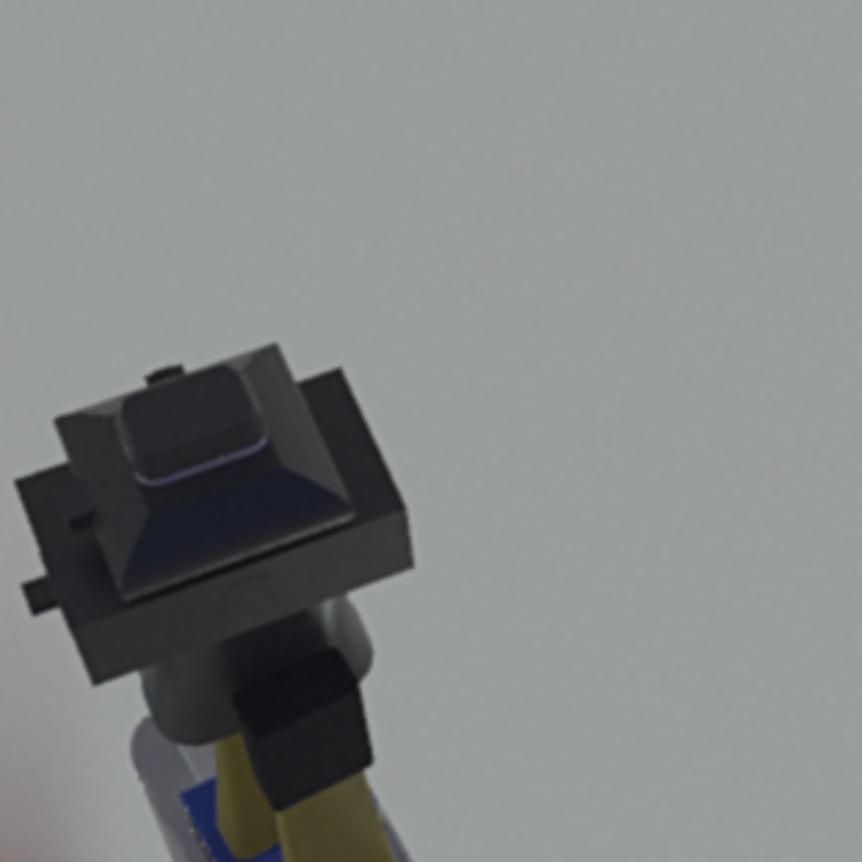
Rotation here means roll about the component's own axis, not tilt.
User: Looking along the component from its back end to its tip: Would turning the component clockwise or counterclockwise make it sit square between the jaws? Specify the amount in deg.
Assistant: 6° clockwise

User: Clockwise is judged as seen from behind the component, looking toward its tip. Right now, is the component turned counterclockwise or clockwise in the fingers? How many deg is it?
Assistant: 6° counterclockwise

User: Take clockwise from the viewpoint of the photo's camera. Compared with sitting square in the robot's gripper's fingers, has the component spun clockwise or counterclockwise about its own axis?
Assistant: clockwise
